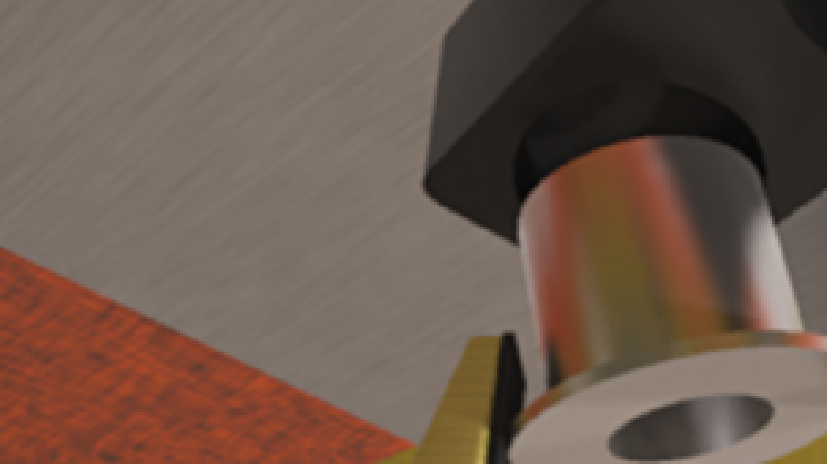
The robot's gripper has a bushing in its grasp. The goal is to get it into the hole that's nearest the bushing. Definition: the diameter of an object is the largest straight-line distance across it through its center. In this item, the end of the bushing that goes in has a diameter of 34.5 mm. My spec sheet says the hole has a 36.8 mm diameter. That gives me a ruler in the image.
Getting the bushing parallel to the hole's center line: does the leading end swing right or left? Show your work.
Leading end at [641, 215]
30 mm back along its center line: [686, 411]
If it were straight, that would be at [644, 396]
The difference has a component of 42.6 px right
At about 7.9 px/mm, that's 42.6 / 7.9 = 5.4 mm
Its rear end leans asin(5.4 / 30) = 10° that way, so its leading end points left
So: Right

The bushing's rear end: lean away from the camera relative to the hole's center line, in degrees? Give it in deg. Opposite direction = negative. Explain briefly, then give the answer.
If it were straight, the bushing would be seen about 47° from end-on
It's seen about 58° from end-on
Its rear end leans 58 - 47 = 11° away from the camera, so its leading end points towards the camera
So: 11
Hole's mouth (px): [640, 182]
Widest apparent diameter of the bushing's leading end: 247 px
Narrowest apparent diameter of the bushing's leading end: 134 px
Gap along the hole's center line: 7.9 mm
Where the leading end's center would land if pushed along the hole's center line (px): [640, 175]
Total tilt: 15°
